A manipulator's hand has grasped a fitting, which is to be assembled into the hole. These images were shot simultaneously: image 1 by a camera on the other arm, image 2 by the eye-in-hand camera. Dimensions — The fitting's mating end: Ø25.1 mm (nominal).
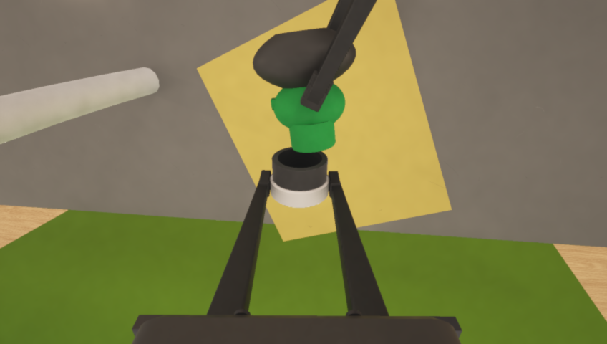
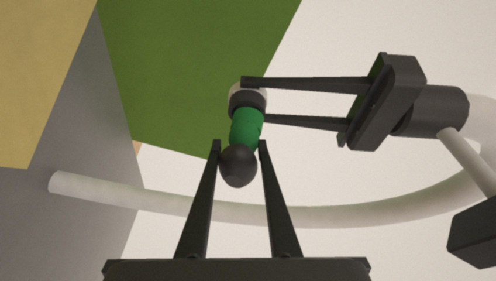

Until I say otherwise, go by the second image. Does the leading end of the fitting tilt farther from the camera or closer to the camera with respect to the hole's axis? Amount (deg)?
Closer, 8°
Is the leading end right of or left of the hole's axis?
Right
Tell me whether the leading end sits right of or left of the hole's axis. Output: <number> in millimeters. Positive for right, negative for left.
2.3
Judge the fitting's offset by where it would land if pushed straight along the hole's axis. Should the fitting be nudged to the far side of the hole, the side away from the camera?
Yes
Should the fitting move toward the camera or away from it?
away
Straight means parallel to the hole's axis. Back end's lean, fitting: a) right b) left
b
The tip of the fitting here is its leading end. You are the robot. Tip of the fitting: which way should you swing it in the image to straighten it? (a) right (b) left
b
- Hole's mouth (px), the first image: (299, 157)
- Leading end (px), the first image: (313, 145)
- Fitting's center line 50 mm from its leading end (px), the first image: (303, 50)
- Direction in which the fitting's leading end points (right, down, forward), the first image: [0.12, 0.91, 0.40]
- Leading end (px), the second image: (249, 115)
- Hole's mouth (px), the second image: (246, 114)
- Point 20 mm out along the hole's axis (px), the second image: (244, 131)
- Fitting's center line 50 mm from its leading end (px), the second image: (237, 171)
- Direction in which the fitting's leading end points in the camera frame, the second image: [0.18, -0.87, 0.46]
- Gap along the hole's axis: 9.0 mm
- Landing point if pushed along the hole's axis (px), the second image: (249, 108)
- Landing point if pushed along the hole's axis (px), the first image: (313, 159)
